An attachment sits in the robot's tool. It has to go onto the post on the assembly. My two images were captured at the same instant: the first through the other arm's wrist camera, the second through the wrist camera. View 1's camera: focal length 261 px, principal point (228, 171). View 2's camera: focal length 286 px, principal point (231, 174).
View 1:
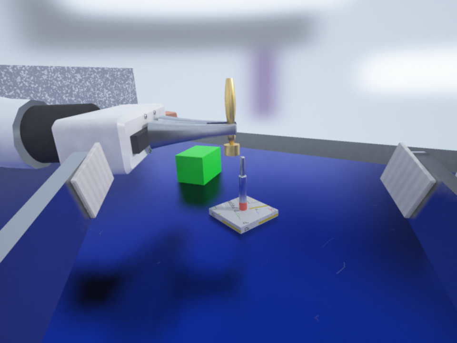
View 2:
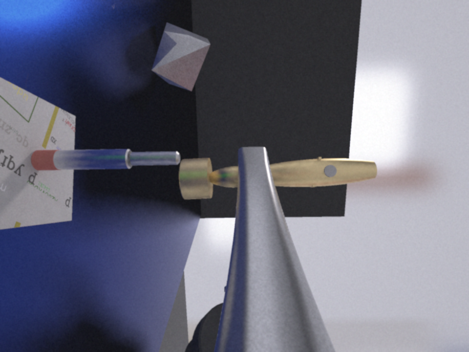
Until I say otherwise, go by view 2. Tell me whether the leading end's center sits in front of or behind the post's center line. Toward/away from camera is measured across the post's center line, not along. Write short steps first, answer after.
View 2: leading end at (183, 179), post at (179, 158)
View 1: leading end at (231, 154), post at (242, 156)
Let g be the gap along the axis, d the offset away from view 2's camera, and s the offset downward in view 2
s ≈ 9.0 mm
In view 2 it looks 1.6 mm out along the axis: 0.98 g + 0.19 d - 0.01 s = 1.6
In view 1 it looks -10.7 mm across the axis (right is positive): 0.74 d - 0.67 s = -10.7
Solving: g = 2.9 mm, d = -6.3 mm
Answer: in front
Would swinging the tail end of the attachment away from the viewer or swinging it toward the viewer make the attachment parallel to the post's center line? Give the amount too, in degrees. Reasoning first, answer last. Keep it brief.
If it were straight, the attachment would be seen about 80° from end-on
It's seen about 77° from end-on
Its tail end leans 80 - 77 = 3° toward the viewer, so its leading end points away from the viewer
Answer: away, 3 degrees
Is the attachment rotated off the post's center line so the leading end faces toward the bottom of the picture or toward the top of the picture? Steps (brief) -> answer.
Leading end at (183, 179)
50 mm back along its center line: (307, 173)
If it were straight, that would be at (306, 177)
The difference has a component of 4.5 px toward the top of the picture
At about 2.48 px/mm, that's 4.5 / 2.48 = 1.8 mm
Its tail end leans asin(1.8 / 50) = 2° that way, so its leading end points toward the bottom of the picture
Answer: down
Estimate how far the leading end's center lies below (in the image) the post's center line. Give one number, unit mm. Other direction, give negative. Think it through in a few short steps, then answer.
Leading end at (183, 179), post at (179, 158)
Gap along the axis ≈ 2.9 mm
Pushed straight on, it lands at (176, 179)
Its miss has a component of 21.3 px toward the bottom of the picture
Scale that way ≈ 2.37 px/mm
Offset = 21.3 / 2.37 = 9.0 mm
Answer: 9.0
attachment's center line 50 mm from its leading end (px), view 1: (230, 105)
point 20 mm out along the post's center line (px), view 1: (241, 138)
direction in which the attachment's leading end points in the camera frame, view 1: [0.04, 0.96, 0.28]
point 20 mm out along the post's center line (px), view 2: (225, 157)
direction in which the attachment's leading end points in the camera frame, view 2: [-1.00, 0.05, 0.06]
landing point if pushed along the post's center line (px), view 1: (232, 157)
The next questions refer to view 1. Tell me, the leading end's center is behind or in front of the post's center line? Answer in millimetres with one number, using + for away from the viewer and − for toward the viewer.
-2.1
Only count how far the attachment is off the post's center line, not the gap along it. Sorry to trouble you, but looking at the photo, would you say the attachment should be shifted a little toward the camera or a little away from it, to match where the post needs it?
away
